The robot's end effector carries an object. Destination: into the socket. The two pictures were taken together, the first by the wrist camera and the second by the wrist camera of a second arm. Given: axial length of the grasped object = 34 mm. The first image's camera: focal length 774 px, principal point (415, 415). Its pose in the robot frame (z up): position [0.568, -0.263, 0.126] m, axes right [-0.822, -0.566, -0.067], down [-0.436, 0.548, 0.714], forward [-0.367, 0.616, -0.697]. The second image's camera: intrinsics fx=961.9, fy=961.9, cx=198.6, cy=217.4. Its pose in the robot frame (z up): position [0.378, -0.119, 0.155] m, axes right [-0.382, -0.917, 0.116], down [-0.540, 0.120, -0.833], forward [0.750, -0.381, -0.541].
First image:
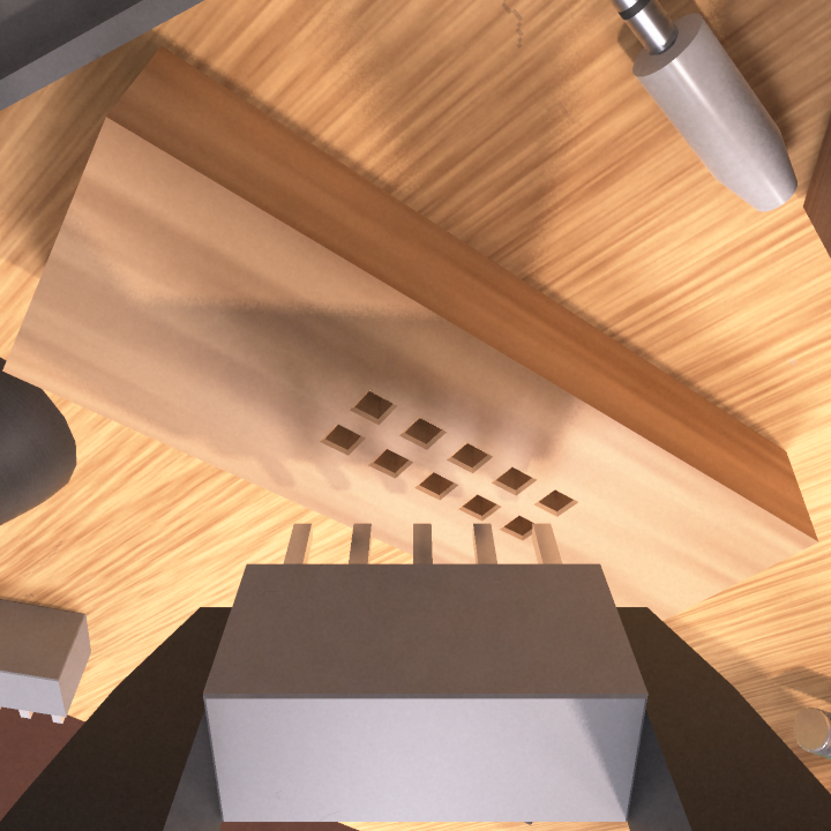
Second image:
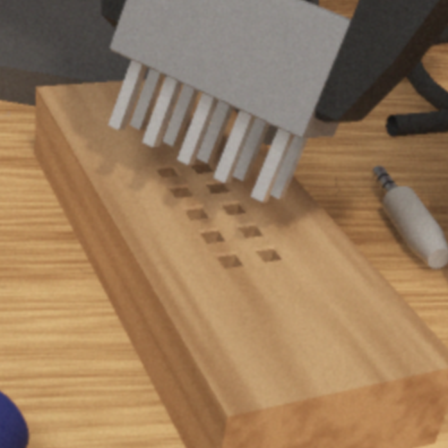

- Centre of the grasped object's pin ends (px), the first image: (422, 555)
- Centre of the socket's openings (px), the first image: (452, 472)
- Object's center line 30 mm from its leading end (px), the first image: (424, 726)
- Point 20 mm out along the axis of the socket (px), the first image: (447, 595)
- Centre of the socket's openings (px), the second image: (215, 209)
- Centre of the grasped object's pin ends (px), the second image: (195, 161)
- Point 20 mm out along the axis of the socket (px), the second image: (229, 119)
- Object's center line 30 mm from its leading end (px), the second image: (254, 8)
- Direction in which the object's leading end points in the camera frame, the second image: [-0.35, 0.90, 0.26]
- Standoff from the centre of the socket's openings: 11.4 mm
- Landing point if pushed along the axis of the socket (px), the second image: (188, 211)
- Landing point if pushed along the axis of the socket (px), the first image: (426, 490)
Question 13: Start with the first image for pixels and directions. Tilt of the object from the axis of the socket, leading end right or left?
Left
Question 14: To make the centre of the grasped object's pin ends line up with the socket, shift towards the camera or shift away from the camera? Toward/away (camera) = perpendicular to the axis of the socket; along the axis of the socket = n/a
Towards
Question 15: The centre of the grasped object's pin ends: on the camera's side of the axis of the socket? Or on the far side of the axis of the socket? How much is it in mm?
Far side, 4.4 mm
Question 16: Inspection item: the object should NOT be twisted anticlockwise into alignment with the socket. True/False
True
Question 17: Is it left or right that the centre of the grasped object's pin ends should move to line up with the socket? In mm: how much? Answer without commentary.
Right, 3.6 mm
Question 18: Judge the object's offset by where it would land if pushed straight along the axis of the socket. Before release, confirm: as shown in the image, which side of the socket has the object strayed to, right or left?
Left
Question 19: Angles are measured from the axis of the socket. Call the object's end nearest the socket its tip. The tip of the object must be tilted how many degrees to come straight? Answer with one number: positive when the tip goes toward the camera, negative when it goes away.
+21°
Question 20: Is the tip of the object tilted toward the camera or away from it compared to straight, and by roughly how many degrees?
Away from the camera, 21°
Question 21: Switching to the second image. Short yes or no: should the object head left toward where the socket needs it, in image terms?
No
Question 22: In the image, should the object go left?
No
